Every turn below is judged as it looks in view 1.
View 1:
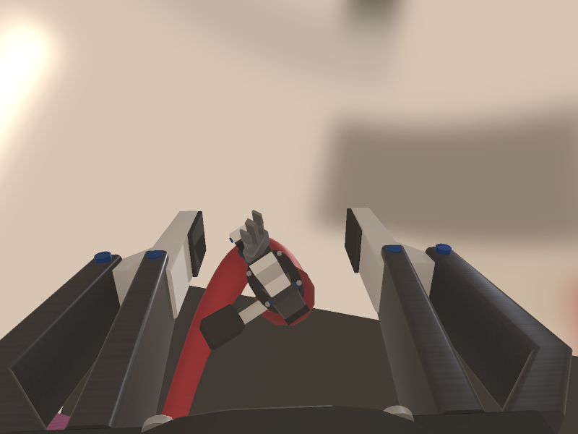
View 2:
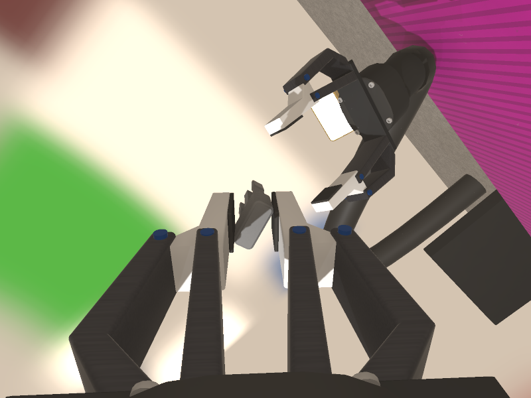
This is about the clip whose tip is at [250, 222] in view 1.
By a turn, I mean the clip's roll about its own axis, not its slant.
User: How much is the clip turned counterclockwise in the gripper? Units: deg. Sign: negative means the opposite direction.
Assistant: +29

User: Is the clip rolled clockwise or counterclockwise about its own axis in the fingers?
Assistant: Counterclockwise
